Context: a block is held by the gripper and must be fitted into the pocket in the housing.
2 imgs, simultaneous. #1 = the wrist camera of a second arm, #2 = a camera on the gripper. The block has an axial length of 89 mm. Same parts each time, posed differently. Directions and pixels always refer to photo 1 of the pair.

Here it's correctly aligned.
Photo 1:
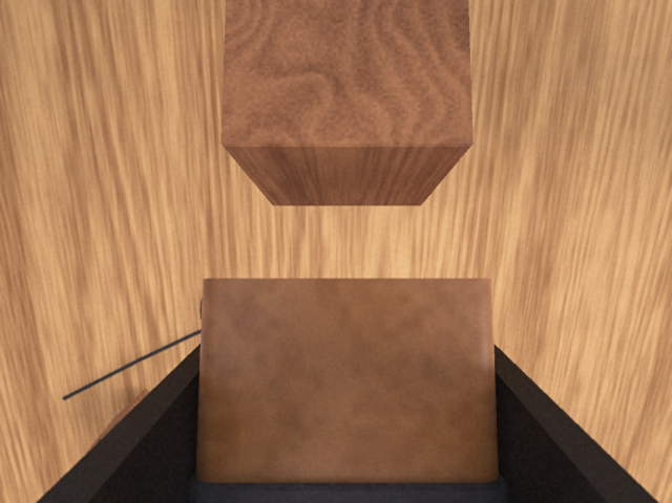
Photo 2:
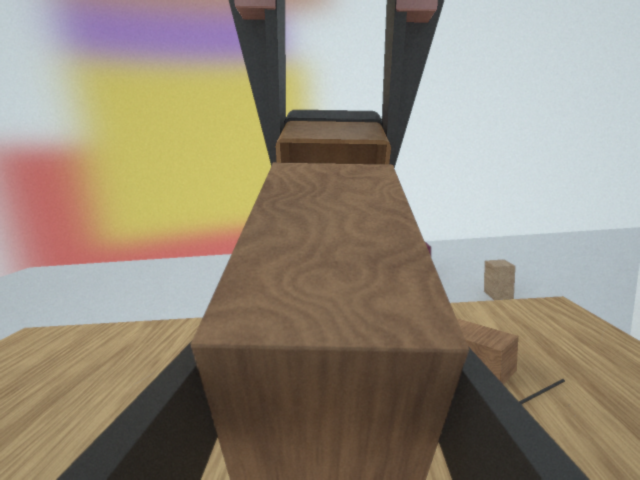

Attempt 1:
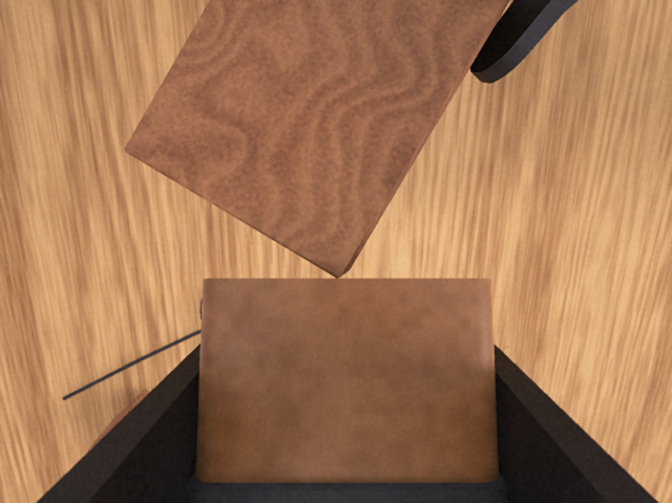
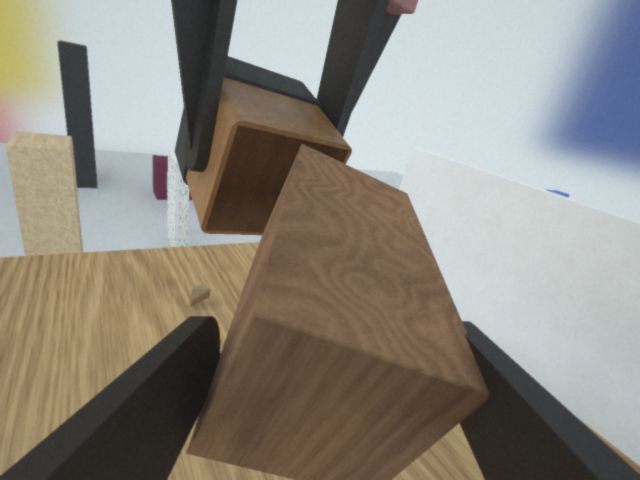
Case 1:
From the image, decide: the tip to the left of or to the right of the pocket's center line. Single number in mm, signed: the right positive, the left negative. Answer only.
-19.5

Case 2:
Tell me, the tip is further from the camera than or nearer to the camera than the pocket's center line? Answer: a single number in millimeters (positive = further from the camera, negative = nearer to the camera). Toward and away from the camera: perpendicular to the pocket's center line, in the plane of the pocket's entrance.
2.7

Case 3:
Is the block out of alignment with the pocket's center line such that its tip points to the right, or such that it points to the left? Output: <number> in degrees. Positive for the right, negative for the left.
-30

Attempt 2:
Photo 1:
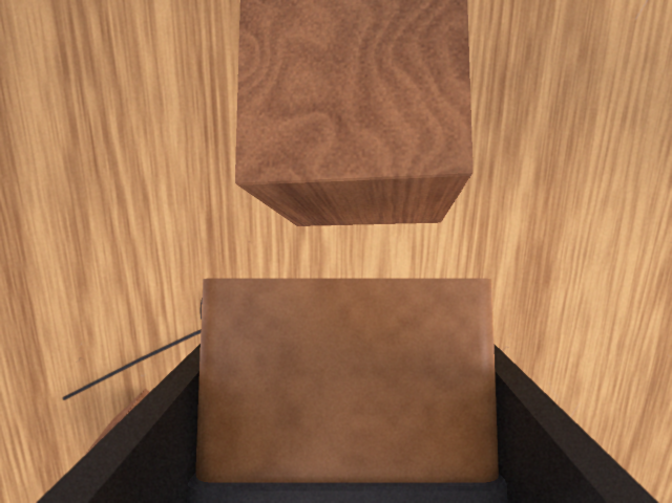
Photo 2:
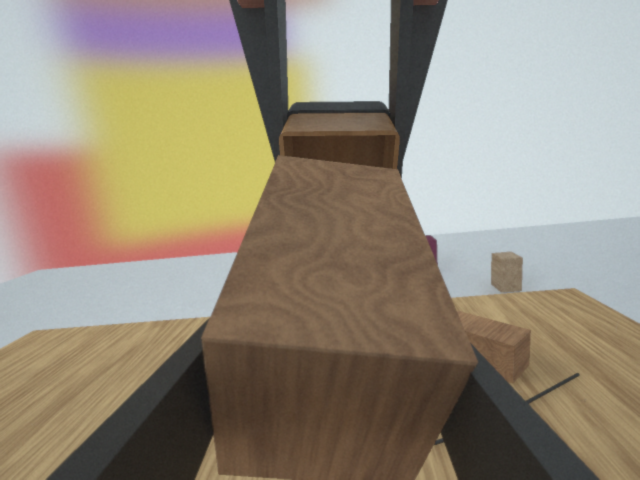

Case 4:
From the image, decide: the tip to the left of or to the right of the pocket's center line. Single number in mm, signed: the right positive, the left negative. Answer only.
3.2

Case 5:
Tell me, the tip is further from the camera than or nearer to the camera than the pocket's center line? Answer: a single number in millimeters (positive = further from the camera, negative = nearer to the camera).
3.8

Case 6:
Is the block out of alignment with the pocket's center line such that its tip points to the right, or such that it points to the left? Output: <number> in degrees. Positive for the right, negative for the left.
0

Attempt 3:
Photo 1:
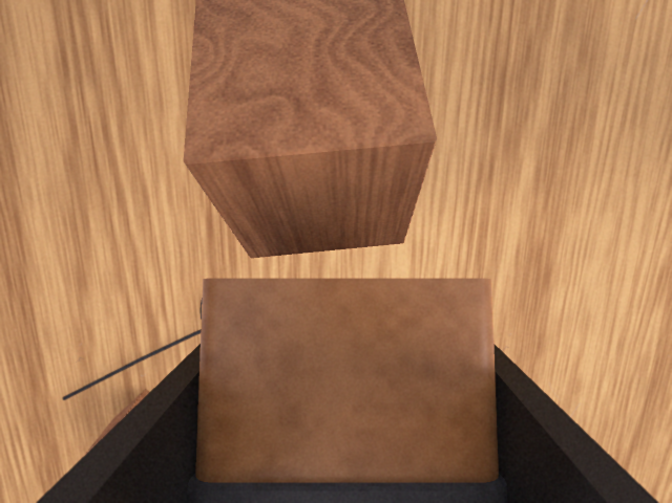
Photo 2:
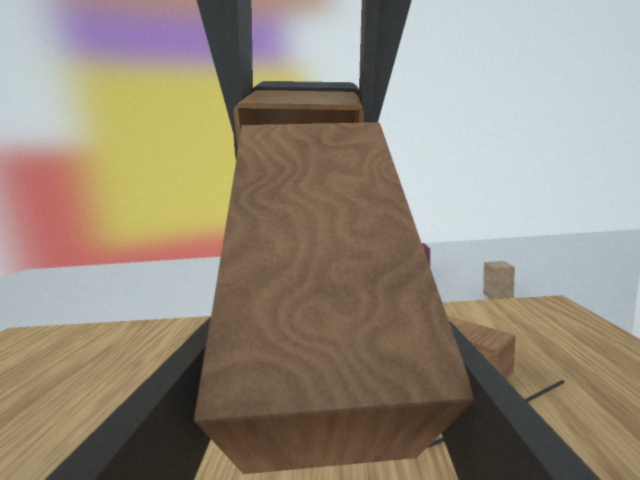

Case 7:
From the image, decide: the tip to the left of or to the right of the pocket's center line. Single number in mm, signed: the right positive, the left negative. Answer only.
-6.0

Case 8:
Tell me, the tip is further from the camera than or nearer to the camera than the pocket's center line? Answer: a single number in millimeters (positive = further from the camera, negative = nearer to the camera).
-1.3

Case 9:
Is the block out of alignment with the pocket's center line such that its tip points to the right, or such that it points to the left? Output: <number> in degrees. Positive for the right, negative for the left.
5

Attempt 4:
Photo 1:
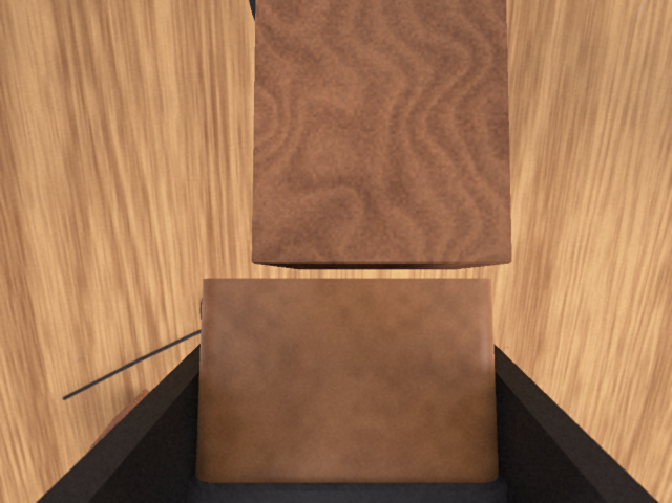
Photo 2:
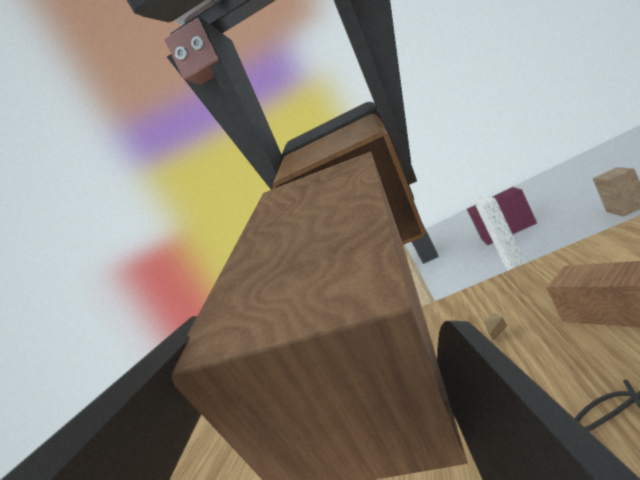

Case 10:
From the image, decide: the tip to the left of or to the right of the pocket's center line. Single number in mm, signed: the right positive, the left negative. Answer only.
6.9

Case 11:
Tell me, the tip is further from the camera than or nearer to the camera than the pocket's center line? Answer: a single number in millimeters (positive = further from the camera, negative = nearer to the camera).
0.4

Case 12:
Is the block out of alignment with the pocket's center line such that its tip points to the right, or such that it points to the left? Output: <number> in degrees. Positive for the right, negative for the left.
0

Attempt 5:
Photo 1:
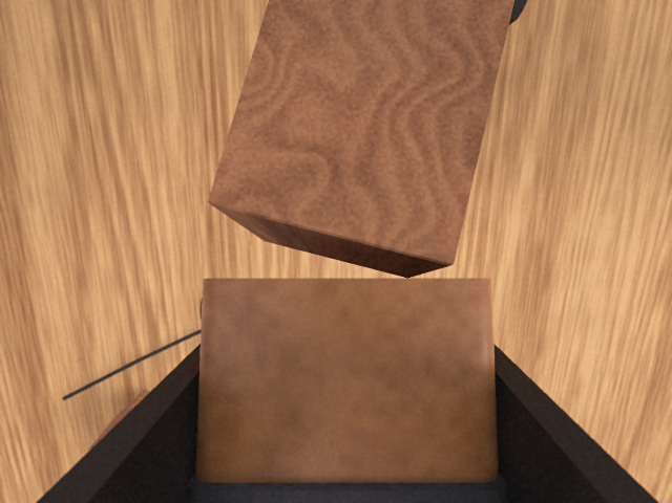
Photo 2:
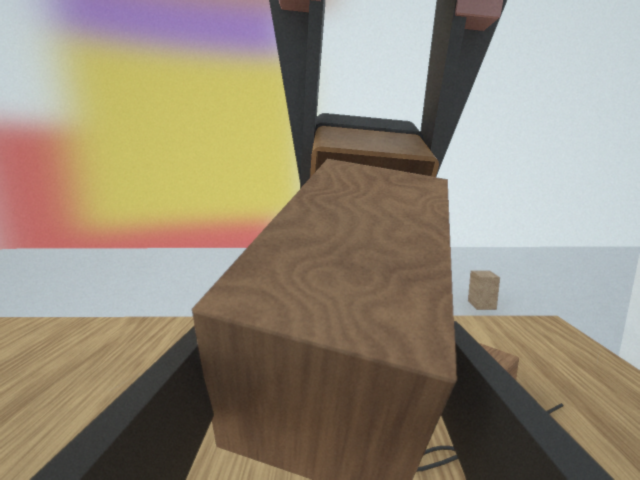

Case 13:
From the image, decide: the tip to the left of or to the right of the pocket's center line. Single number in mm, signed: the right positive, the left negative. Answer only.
-3.2

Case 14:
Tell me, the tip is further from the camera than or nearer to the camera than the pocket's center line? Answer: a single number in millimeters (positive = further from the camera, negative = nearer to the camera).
1.1

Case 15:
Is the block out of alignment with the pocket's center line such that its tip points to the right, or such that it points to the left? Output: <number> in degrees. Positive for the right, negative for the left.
-15
